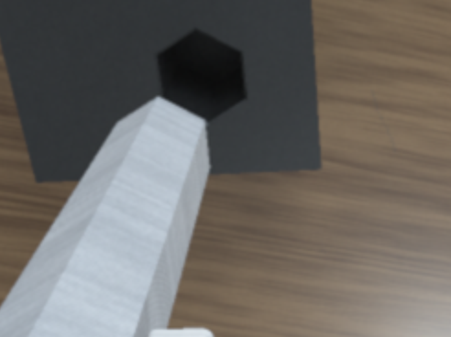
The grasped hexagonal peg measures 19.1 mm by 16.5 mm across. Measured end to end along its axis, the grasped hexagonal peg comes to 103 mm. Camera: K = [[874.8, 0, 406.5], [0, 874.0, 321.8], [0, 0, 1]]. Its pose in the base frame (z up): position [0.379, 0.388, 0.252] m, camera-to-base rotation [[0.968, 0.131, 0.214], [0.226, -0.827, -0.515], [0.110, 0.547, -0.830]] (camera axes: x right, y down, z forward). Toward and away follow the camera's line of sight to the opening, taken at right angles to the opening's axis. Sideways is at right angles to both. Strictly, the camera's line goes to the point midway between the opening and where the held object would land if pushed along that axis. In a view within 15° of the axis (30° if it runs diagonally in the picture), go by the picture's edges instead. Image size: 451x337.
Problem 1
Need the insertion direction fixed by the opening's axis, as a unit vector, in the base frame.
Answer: [0.00, 0.00, -1.00]
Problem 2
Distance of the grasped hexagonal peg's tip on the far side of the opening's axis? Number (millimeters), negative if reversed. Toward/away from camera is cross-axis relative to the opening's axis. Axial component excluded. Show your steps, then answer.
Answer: Tip at (164, 145), opening at (201, 78)
Gap along the axis ≈ 38.5 mm
Pushed straight in, it lands at (184, 82)
Its miss has a component of 10.1 px to the far side
Scale that way ≈ 4.12 px/mm
Offset = 10.1 / 4.12 = 2.5 mm
Answer: 2.5
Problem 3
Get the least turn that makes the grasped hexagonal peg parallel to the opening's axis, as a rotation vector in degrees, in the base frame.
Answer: [4, 1, 0]
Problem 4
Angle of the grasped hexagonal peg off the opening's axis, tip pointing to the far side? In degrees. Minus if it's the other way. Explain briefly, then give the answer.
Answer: Tip at (164, 145)
50 mm back along its center line: (119, 249)
If it were straight, that would be at (124, 272)
The difference has a component of 19.8 px to the near side
At about 5.79 px/mm, that's 19.8 / 5.79 = 3.4 mm
Its rear end leans asin(3.4 / 50) = 4° that way, so its tip points to the far side
Answer: 4
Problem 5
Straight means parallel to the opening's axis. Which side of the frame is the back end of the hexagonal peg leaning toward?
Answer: Left
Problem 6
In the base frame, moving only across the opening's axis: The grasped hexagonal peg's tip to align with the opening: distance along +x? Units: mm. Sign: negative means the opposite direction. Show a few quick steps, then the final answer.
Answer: Move right ≈ 3.4 mm, along [0.99, -0.17, 0.00]
Move to the far side ≈ -2.4 mm, along [-0.17, -0.99, 0.00]
x: 3.4 × 0.99 + -2.4 × -0.17 = 3.8 mm
Answer: 3.8
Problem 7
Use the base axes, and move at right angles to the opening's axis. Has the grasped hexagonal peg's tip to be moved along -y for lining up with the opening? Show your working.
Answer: Move right ≈ 3.4 mm, along [0.99, -0.17, 0.00]
Move to the far side ≈ -2.4 mm, along [-0.17, -0.99, 0.00]
y: 3.4 × -0.17 + -2.4 × -0.99 = 1.8 mm
Answer: no
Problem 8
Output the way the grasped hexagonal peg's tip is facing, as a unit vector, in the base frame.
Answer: [0.02, -0.07, -1.00]
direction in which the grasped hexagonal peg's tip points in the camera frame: [-0.11, -0.48, 0.87]
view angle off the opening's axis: 19°
